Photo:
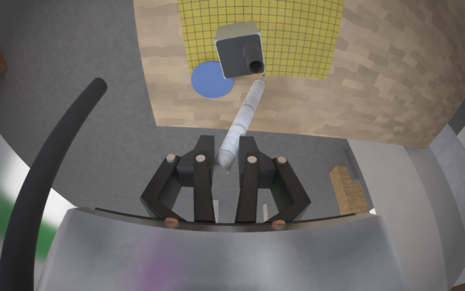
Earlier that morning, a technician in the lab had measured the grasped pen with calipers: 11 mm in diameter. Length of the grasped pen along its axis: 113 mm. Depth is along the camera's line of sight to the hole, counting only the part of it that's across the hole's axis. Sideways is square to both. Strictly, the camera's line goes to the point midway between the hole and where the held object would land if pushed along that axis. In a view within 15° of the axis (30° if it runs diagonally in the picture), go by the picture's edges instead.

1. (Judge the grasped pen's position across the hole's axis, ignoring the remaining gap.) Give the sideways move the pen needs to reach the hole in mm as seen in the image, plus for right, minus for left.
-5.4 mm

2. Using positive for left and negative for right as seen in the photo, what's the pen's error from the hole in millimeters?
-5.4 mm

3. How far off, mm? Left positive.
-5.4 mm

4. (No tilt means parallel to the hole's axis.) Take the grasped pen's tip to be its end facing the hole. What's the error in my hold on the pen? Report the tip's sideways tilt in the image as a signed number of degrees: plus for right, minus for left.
20°

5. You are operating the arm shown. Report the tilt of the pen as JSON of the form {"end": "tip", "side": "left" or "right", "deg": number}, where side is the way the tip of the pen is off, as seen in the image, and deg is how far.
{"end": "tip", "side": "right", "deg": 20}

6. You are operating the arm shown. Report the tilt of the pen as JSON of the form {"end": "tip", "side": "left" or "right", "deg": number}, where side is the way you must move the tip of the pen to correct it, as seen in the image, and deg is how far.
{"end": "tip", "side": "left", "deg": 20}
